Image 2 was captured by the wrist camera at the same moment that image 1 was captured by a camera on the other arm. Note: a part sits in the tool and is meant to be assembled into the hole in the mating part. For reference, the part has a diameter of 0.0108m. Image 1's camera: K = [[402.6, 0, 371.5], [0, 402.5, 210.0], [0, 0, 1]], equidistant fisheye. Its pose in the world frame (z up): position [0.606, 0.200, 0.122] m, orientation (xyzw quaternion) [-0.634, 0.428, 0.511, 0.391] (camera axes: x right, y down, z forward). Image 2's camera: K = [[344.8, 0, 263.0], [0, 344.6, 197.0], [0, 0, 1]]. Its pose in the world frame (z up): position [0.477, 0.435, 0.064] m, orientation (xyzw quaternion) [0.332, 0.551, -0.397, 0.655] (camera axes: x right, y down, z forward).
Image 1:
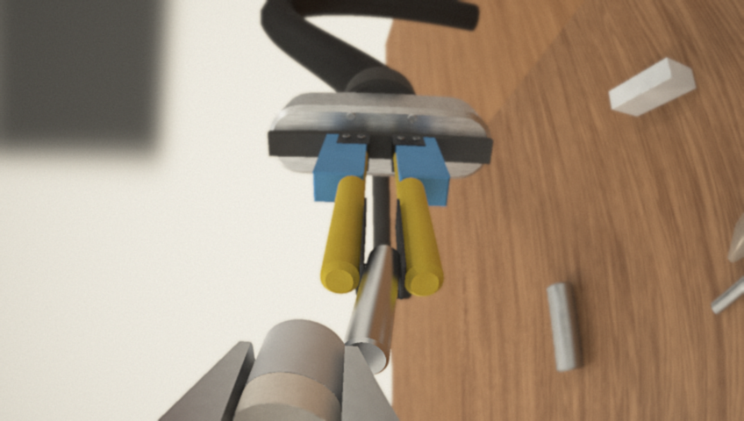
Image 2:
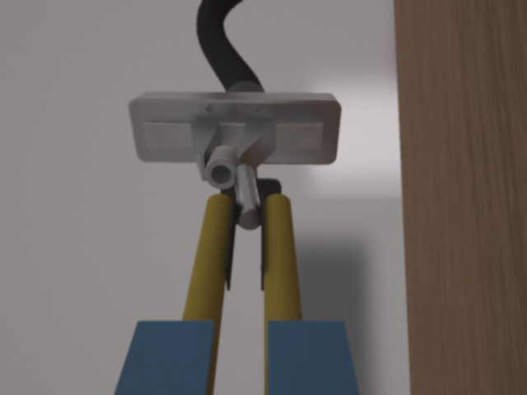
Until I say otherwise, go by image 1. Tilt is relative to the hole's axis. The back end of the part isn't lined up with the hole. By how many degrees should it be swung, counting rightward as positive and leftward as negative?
-6°
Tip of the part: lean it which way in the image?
Right
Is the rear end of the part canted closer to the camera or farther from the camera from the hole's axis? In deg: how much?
1° closer
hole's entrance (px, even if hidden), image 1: [304, 353]
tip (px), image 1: [364, 359]
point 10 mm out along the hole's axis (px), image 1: [311, 326]
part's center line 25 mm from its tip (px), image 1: [376, 299]
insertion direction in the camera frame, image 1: [-0.01, 0.31, -0.95]
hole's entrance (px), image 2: [221, 174]
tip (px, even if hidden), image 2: [243, 172]
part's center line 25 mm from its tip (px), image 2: [246, 193]
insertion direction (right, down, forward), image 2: [0.00, -0.46, 0.89]
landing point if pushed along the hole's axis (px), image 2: [243, 172]
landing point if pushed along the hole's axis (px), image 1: [363, 361]
